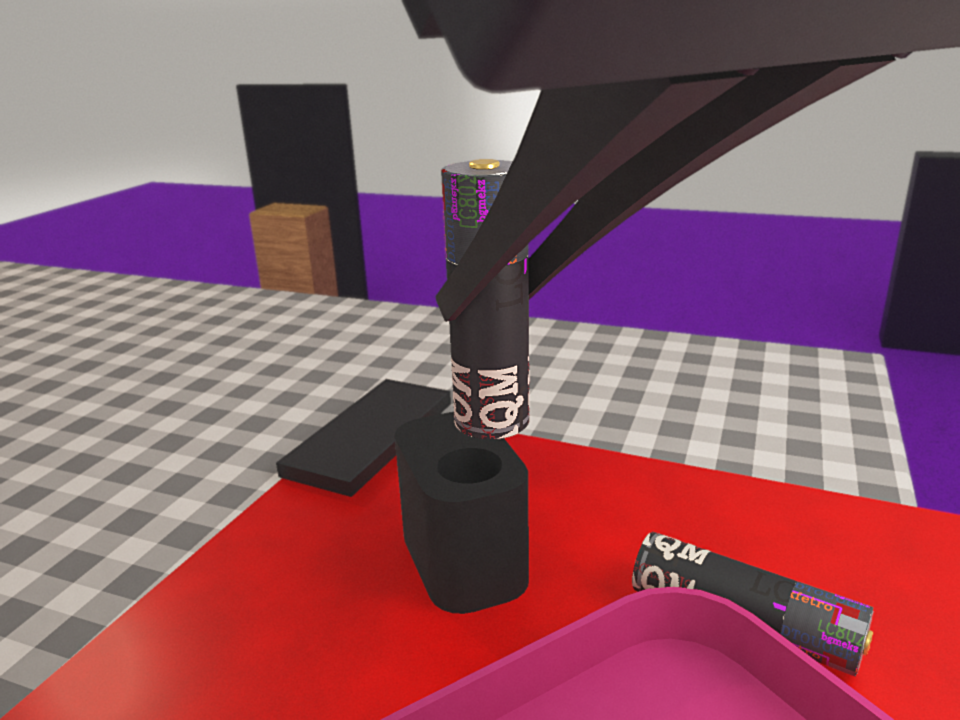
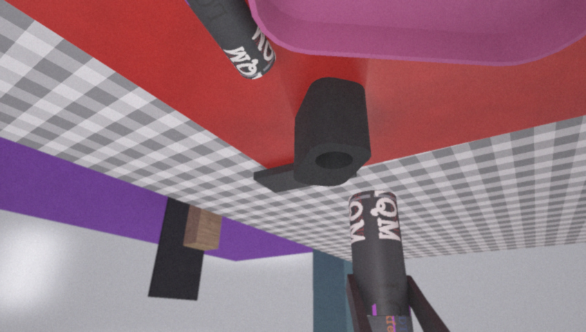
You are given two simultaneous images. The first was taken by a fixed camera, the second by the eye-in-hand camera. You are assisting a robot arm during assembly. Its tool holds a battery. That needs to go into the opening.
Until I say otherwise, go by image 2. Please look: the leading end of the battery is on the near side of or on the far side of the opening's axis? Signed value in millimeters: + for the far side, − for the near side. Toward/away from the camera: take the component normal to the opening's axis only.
-29
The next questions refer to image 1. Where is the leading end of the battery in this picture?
[492, 420]
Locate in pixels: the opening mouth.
[469, 465]
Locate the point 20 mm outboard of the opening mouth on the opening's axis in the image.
[467, 412]
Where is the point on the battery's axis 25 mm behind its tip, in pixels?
[489, 338]
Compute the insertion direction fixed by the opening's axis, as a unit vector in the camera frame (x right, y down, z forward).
[0.03, 0.91, 0.42]
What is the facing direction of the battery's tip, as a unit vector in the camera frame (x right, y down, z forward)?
[0.03, 0.91, 0.42]
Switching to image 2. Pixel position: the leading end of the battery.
[371, 198]
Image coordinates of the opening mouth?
[334, 160]
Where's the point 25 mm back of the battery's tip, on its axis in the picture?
[377, 254]
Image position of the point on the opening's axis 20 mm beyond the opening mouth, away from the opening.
[335, 192]
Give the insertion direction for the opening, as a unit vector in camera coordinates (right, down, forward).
[0.01, -0.90, 0.44]
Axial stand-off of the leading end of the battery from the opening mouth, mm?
35 mm
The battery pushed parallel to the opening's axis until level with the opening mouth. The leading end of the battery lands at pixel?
[365, 132]
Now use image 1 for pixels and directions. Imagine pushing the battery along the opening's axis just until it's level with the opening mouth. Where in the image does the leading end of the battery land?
[495, 524]
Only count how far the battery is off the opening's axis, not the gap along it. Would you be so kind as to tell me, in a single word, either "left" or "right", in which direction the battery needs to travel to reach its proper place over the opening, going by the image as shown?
left
